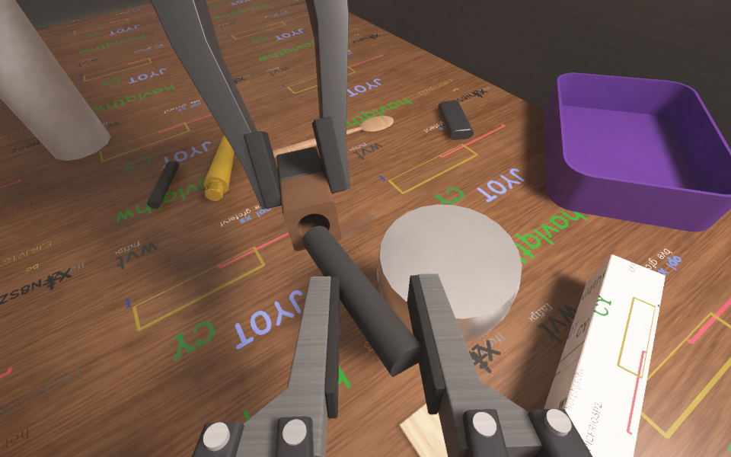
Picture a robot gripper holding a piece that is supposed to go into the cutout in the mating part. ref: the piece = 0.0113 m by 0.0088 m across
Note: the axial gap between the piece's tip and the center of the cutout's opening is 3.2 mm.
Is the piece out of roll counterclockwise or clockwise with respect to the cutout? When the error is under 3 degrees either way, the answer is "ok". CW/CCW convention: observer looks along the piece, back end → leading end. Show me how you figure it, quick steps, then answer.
Across its leading end, its midline runs from [302, 242] to [329, 233]
Matched to the cutout, that would run from [302, 244] to [328, 232]
So it's rolled about 8° clockwise
So: clockwise

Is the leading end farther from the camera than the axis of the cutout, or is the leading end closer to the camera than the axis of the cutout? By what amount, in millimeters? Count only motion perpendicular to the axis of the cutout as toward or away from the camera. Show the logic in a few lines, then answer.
Leading end at [316, 238], cutout at [313, 227]
Gap along the axis ≈ 3.2 mm
Pushed straight in, it lands at [315, 233]
Its miss has a component of 6.2 px farther from the camera
Scale that way ≈ 1.99 px/mm
Offset = 6.2 / 1.99 = 3.1 mm
So: farther, 3.1 mm

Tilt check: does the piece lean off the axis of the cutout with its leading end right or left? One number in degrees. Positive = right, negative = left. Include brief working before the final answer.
Leading end at [316, 238]
50 mm back along its center line: [386, 332]
If it were straight, that would be at [340, 351]
The difference has a component of 48.8 px right
At about 3.56 px/mm, that's 48.8 / 3.56 = 13.7 mm
Its back end leans asin(13.7 / 50) = 16° that way, so its leading end points left
So: -16

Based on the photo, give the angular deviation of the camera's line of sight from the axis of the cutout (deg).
38 degrees

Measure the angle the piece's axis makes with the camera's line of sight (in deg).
42 degrees

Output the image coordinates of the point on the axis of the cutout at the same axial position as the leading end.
[314, 232]
